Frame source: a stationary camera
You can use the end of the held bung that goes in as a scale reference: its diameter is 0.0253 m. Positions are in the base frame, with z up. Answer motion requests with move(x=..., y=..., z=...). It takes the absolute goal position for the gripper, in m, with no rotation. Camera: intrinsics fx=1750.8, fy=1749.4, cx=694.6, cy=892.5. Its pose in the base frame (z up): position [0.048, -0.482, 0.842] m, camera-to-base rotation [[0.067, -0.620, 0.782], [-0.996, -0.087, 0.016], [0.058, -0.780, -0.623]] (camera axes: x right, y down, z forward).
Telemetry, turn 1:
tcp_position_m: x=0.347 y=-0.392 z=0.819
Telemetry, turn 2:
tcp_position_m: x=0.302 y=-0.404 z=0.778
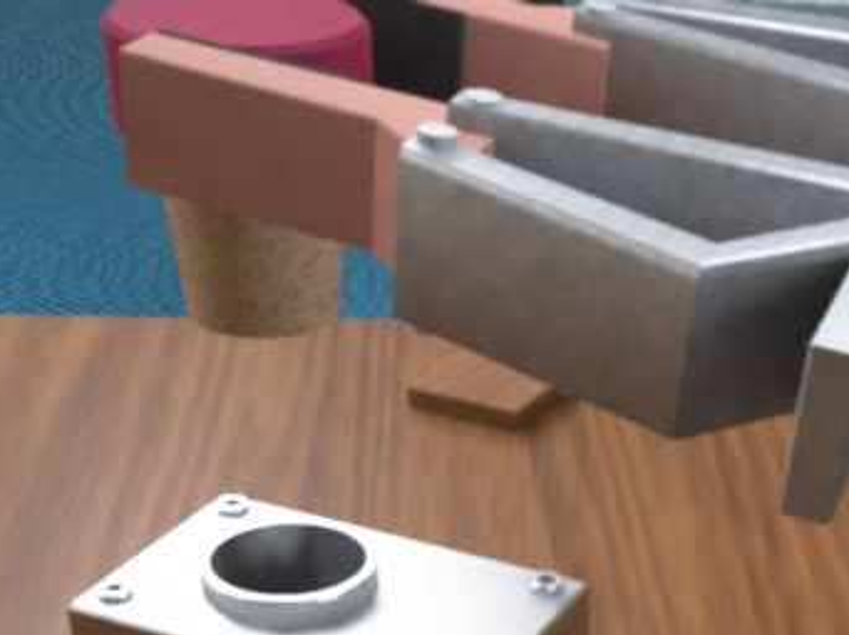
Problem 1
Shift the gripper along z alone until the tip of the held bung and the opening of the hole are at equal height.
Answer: move(x=0.302, y=-0.404, z=0.737)
